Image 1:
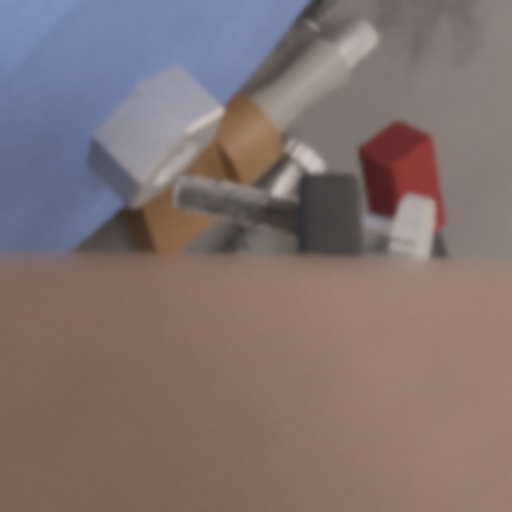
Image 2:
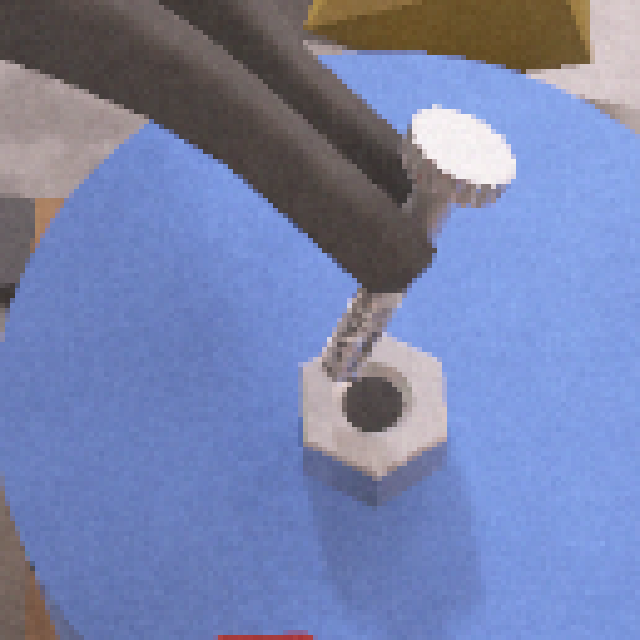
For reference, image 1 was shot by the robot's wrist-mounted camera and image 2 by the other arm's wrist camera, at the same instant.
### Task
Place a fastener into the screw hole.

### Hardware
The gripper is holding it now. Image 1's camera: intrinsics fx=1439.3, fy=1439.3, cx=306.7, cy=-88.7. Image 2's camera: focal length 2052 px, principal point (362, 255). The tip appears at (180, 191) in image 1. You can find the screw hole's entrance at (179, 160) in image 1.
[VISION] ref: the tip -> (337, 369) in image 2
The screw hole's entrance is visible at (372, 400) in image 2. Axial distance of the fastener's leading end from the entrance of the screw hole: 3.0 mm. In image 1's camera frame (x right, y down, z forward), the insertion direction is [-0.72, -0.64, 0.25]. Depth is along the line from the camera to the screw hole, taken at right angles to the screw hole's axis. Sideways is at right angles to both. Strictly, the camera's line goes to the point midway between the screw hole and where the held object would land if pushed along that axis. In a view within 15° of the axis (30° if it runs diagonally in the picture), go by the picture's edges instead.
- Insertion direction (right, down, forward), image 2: [-0.02, 0.46, 0.89]
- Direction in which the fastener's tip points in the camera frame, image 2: [-0.39, 0.71, 0.58]
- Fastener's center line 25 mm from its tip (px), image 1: (404, 241)
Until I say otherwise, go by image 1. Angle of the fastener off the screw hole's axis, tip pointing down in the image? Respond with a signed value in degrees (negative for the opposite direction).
30
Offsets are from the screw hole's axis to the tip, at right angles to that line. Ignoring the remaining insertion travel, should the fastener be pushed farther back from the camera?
Yes.
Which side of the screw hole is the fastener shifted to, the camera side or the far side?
The camera side, 3 mm.
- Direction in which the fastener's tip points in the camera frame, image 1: [-0.95, -0.15, 0.28]
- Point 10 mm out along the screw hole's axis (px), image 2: (375, 353)
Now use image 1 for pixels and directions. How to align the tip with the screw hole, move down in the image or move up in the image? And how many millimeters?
Up, 2 mm
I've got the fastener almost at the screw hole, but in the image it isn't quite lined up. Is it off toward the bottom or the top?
bottom
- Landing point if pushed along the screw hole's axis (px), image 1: (160, 171)
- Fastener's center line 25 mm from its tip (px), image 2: (453, 164)
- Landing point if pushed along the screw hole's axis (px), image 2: (336, 383)
